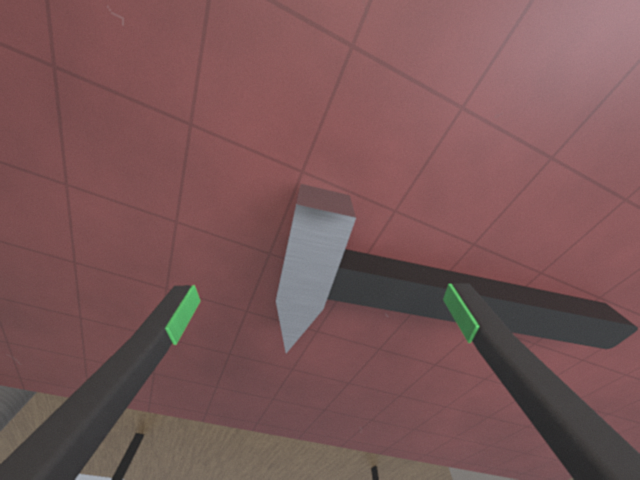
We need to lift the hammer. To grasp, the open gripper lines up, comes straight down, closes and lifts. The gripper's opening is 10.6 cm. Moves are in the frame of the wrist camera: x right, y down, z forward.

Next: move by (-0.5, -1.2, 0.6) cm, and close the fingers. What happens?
The fingers miss it, and close on air.

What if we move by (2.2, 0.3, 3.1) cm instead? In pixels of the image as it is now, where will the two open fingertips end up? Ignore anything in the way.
(265, 286) and (458, 285)

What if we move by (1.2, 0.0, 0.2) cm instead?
(227, 292) and (470, 290)

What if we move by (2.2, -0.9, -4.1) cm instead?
(206, 290) and (609, 288)
